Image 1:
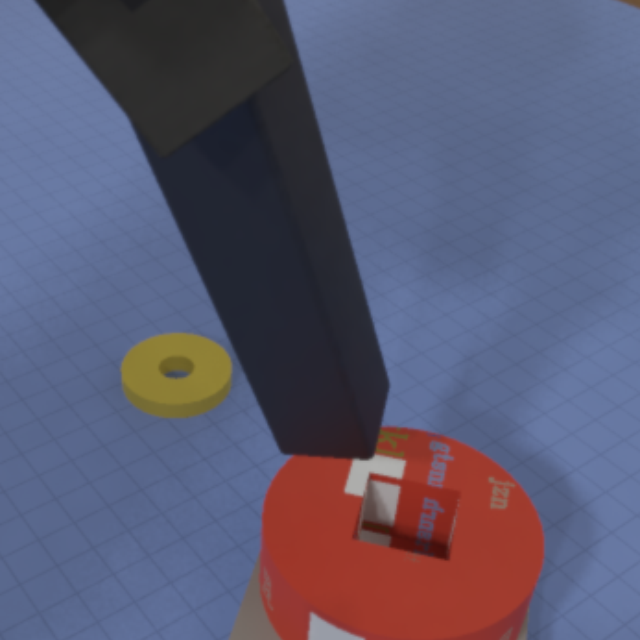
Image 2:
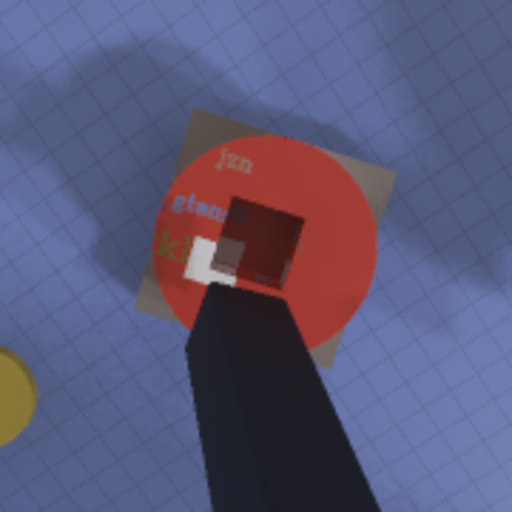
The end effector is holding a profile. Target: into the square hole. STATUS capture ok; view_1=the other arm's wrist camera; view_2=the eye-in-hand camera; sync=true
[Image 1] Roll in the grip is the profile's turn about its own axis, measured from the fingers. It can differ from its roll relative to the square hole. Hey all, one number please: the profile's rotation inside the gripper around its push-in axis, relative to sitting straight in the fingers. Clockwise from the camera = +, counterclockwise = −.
25°
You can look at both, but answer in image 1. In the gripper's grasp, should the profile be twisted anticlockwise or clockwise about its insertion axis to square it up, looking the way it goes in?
Anticlockwise
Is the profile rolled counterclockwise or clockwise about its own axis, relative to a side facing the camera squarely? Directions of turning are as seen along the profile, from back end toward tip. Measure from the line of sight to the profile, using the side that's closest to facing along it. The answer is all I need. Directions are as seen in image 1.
clockwise
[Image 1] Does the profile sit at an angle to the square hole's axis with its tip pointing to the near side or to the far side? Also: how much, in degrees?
14° to the far side
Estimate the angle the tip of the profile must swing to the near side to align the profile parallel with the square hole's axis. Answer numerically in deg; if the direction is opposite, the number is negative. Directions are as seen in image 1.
14
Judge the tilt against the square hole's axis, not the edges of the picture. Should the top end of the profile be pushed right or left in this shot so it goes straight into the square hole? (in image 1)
Right.
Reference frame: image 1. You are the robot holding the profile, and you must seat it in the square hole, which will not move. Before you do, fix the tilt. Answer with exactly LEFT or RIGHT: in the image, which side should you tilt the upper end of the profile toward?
RIGHT
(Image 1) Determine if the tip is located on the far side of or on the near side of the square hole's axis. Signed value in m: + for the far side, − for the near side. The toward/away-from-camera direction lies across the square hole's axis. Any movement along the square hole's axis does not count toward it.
0.001
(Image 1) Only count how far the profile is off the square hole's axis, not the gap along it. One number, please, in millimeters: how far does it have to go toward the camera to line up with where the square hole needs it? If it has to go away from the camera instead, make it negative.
+1 mm
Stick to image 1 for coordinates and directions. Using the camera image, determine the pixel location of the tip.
x=335, y=416
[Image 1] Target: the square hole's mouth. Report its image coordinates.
x=407, y=514
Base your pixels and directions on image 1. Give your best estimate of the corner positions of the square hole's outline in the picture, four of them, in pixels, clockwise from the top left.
x=369, y=471, x=460, y=491, x=449, y=561, x=351, y=538
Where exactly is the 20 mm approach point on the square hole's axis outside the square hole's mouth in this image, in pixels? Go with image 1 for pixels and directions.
x=419, y=449
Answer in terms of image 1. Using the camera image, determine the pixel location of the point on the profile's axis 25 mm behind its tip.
x=307, y=339
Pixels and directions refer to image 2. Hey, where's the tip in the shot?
x=235, y=326
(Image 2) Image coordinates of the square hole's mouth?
x=257, y=243
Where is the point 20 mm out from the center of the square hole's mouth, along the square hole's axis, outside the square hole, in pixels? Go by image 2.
x=257, y=252
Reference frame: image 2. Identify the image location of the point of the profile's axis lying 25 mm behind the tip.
x=253, y=385
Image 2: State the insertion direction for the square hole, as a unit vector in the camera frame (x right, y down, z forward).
[0.00, -0.14, 0.99]
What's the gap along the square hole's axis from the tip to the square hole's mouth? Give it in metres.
0.024 m
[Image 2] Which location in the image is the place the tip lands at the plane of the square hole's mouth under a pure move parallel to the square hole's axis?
x=237, y=306
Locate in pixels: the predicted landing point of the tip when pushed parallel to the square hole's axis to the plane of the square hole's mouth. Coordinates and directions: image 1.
x=326, y=497
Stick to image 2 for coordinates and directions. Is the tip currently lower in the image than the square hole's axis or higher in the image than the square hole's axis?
lower
